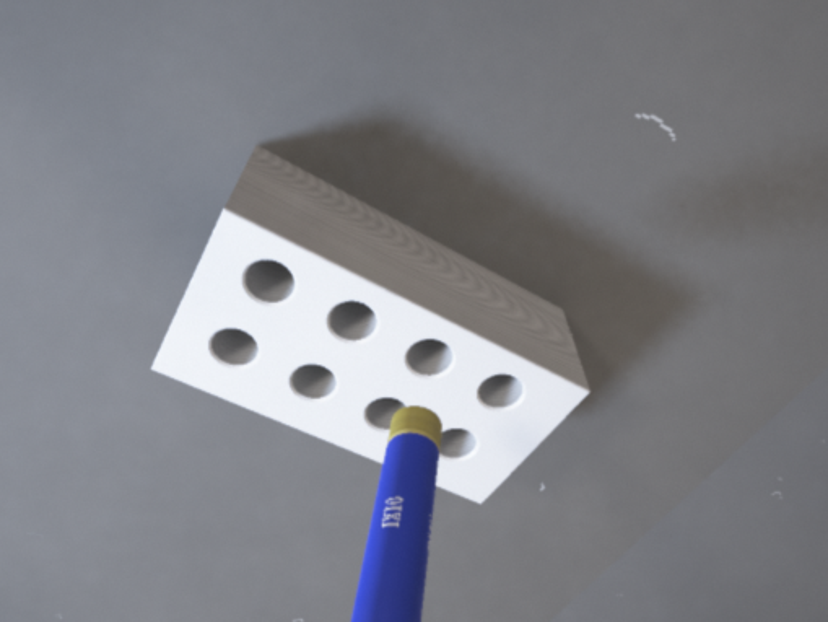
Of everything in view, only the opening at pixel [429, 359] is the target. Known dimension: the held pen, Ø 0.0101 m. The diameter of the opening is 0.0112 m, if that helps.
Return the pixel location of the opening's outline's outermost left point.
x=406, y=359
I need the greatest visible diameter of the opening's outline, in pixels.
46
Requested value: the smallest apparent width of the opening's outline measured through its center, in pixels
37
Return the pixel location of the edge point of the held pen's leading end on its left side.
x=397, y=420
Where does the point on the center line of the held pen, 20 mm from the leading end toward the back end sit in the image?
x=405, y=498
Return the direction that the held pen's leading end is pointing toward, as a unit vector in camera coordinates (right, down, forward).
[0.12, -0.59, 0.80]
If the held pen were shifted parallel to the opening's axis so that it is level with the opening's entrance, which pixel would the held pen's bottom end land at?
x=415, y=329
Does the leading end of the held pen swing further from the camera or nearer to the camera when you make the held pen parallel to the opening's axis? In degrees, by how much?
1 degree nearer
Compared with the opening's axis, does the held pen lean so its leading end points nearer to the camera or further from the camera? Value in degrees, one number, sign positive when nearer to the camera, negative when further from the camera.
-1
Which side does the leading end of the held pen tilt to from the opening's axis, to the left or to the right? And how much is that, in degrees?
7 degrees right
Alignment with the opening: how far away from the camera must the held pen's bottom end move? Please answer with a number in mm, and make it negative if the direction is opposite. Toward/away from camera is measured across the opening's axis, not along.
8.7
